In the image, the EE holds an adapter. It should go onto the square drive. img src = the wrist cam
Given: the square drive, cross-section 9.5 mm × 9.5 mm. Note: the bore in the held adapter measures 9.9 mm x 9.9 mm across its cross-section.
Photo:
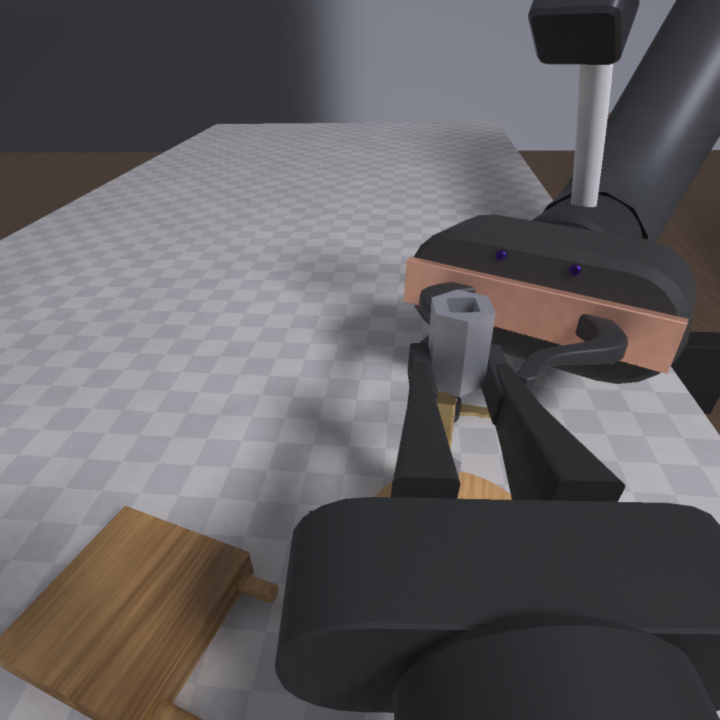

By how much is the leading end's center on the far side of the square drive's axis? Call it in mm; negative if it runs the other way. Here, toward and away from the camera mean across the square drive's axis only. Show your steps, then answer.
Leading end at [454, 378], square drive at [443, 395]
Gap along the axis ≈ 7.8 mm
Pushed straight on, it lands at [452, 395]
Its miss has a component of 1.4 px further from the camera
Scale that way ≈ 1.69 px/mm
Offset = 1.4 / 1.69 = 0.8 mm
So: 0.8

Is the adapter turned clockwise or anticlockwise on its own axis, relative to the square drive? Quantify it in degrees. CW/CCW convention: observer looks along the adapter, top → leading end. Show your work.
Across its leading end, its midline runs from [428, 379] to [480, 378]
Matched to the square drive, that would run from [428, 375] to [481, 382]
So it's rolled about 14° anticlockwise
So: anticlockwise, 14°

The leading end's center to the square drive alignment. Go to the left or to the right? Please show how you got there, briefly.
Leading end at [454, 378], square drive at [443, 395]
Gap along the axis ≈ 7.8 mm
Pushed straight on, it lands at [452, 395]
Its miss has a component of 9.4 px to the right
Scale that way ≈ 2.73 px/mm
Offset = 9.4 / 2.73 = 3.4 mm
So: left
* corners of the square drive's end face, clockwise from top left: [432, 386], [457, 389], [455, 405], [428, 401]
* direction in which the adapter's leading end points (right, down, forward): [0.03, 0.82, 0.58]
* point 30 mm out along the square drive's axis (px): [449, 326]
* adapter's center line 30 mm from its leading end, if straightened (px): [462, 305]
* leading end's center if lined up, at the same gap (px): [445, 378]
